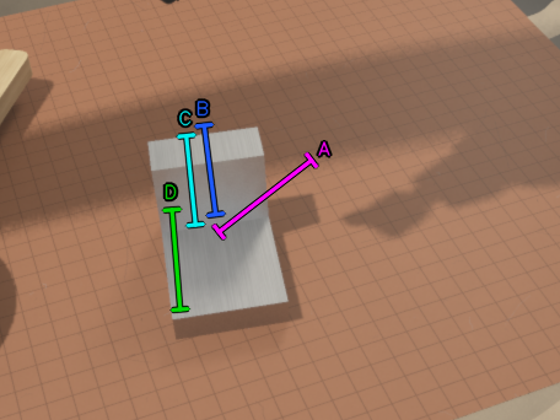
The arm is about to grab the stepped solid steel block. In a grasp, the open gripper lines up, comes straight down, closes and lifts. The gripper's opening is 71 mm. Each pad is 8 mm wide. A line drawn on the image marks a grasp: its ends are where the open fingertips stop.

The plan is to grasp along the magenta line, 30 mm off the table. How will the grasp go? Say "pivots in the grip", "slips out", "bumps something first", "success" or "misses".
slips out
